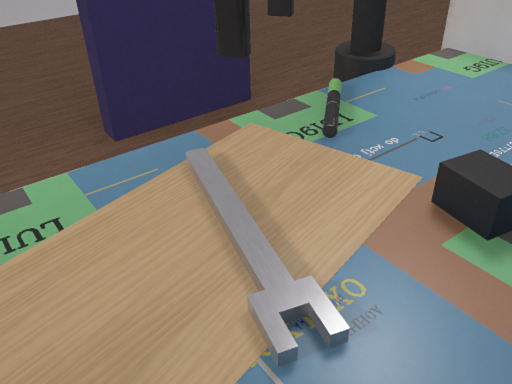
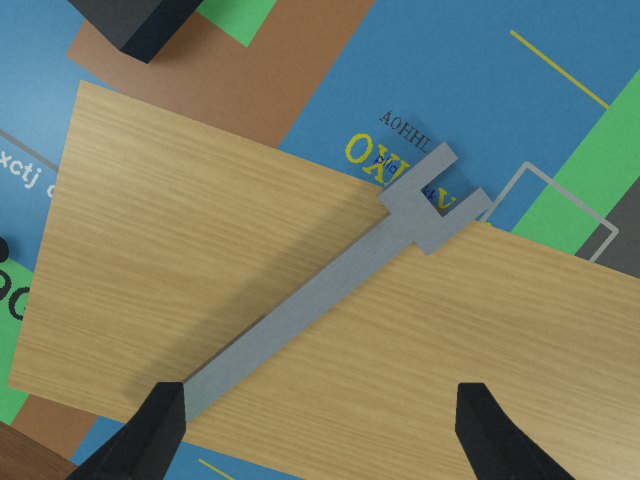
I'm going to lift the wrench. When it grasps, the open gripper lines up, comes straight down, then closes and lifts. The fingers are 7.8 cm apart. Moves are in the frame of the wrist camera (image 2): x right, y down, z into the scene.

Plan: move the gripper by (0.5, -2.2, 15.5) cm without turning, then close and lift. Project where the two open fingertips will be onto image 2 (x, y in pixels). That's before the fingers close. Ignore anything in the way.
(265, 282) and (391, 282)

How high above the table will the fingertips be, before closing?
0.7 cm

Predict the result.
It swings in the fingers, since they grip too far from its center of mass.

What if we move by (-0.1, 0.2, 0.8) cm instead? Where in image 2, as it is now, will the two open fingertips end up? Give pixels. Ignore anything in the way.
(190, 405) and (445, 405)

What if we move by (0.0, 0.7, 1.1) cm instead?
(195, 416) and (445, 416)
